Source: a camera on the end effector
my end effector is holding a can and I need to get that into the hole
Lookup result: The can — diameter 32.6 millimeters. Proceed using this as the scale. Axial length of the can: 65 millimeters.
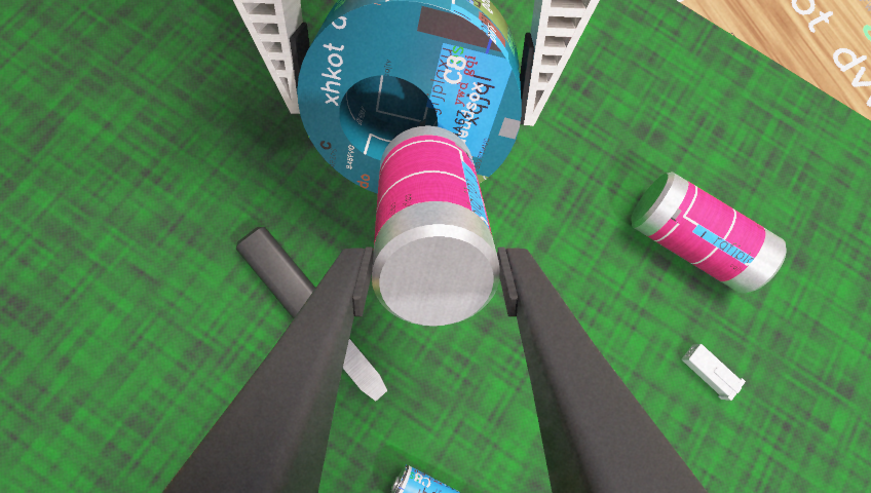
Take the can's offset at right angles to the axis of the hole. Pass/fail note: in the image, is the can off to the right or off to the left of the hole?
Off to the right

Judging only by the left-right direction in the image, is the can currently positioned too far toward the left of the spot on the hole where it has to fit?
No

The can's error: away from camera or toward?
Away from the camera.

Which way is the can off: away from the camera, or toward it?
away

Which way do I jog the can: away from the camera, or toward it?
toward

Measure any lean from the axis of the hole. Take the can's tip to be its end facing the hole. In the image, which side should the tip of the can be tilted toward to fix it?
Right

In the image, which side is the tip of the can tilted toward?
Left

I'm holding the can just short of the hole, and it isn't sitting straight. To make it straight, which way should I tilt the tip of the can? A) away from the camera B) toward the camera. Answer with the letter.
B

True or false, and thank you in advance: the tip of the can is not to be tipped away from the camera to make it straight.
True
